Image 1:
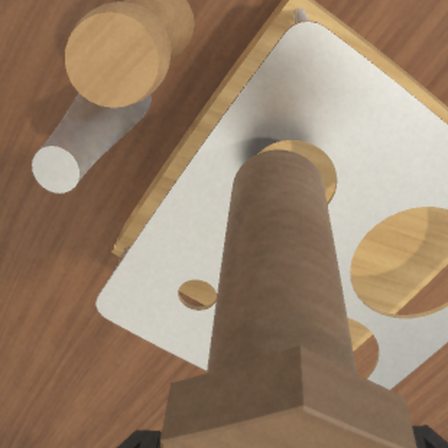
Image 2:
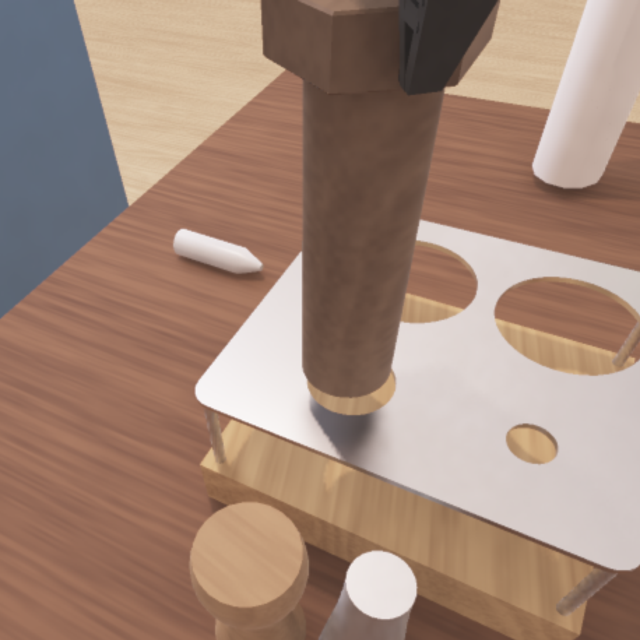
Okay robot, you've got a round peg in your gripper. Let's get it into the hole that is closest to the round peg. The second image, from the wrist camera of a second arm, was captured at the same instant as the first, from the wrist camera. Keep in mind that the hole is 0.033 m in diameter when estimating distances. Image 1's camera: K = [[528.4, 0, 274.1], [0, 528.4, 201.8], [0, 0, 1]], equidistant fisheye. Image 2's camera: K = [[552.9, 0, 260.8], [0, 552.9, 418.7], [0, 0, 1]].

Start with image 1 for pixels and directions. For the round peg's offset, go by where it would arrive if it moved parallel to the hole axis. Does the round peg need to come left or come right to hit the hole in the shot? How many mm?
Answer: Right, 4.8 mm
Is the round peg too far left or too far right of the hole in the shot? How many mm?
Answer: Left, 4.8 mm
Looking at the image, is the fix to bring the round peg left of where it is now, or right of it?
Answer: The fix is to bring it right.
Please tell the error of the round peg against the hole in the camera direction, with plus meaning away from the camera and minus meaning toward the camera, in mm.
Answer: -4.2 mm
